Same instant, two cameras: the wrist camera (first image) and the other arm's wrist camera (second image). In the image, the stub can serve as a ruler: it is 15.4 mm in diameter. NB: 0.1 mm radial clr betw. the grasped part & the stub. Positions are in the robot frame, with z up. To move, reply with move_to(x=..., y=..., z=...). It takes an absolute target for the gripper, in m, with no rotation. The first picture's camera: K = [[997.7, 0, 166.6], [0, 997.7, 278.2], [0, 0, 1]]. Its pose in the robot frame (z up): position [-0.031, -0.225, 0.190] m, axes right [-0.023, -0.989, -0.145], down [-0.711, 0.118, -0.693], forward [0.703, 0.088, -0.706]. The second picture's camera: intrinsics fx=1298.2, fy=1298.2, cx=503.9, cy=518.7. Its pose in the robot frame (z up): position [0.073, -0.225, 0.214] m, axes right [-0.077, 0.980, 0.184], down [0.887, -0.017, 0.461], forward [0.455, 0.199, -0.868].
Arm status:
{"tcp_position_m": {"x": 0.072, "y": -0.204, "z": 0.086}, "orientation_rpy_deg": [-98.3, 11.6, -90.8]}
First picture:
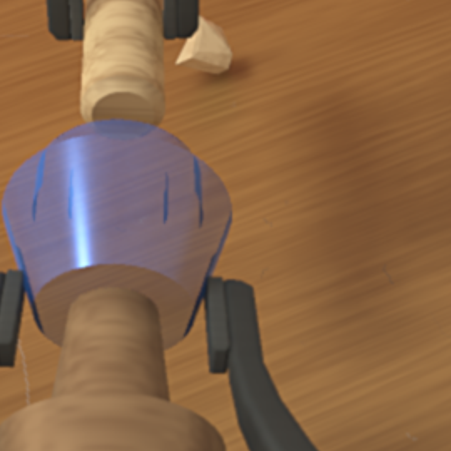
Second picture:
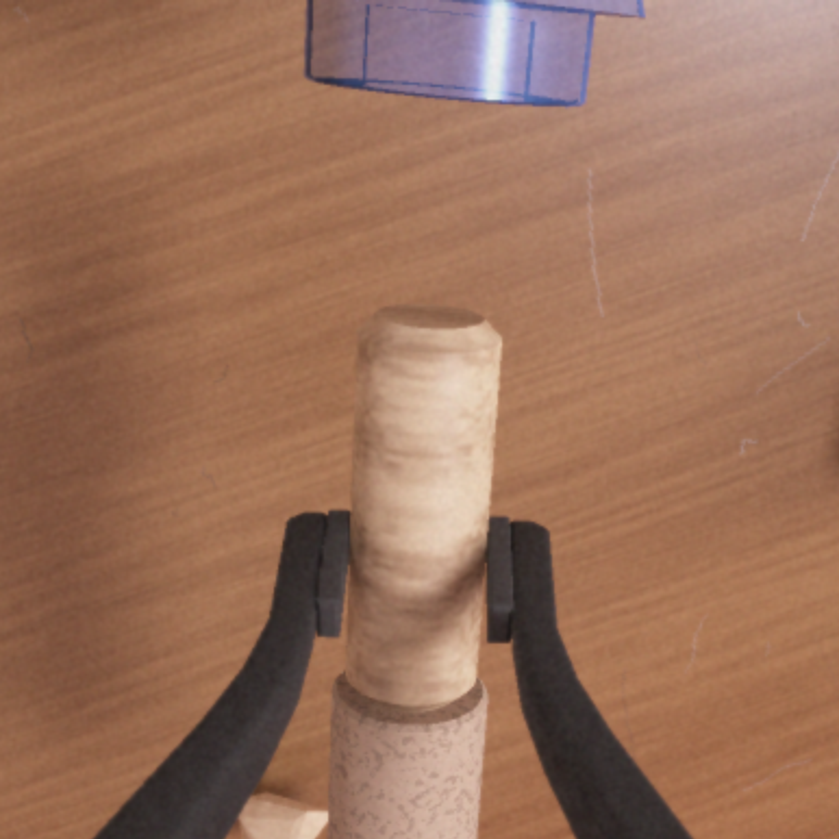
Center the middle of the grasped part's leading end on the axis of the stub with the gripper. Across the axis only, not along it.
move_to(x=0.073, y=-0.203, z=0.079)
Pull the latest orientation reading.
[-98.3, 11.6, -90.8]
